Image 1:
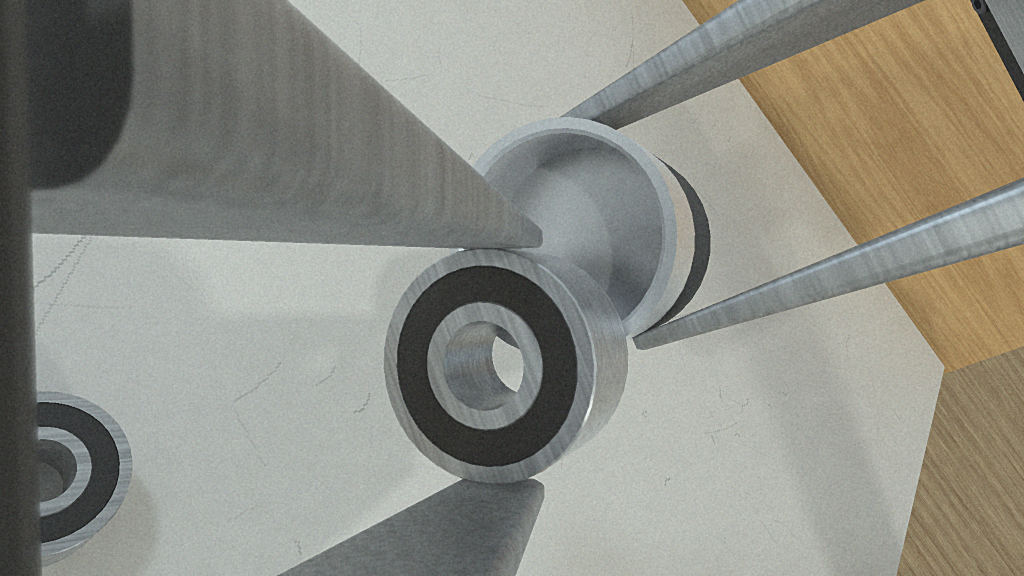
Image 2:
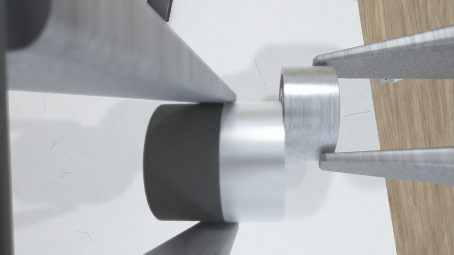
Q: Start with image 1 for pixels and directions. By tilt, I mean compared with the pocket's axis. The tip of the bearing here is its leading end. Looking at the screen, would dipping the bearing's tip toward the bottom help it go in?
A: No
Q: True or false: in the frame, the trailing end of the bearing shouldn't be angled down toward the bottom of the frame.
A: False
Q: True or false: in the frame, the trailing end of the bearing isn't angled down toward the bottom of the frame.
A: True
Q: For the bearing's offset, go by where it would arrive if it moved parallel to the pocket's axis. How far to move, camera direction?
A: 8.1 mm toward the camera.
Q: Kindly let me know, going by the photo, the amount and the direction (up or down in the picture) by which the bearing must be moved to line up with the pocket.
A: Up, 21.0 mm
